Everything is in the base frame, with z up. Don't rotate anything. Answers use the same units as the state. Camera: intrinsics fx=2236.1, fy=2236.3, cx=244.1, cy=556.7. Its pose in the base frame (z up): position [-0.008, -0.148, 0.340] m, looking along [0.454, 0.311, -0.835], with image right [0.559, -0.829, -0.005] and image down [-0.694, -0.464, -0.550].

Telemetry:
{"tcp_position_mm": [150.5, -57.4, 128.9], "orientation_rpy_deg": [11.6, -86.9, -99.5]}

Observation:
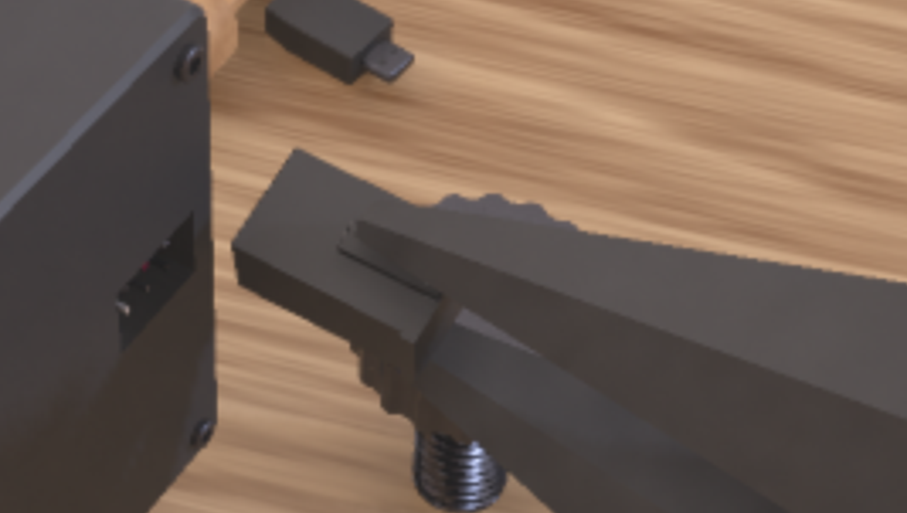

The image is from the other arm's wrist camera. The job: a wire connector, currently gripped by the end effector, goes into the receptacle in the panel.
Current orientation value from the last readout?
[11.6, -86.9, -99.5]
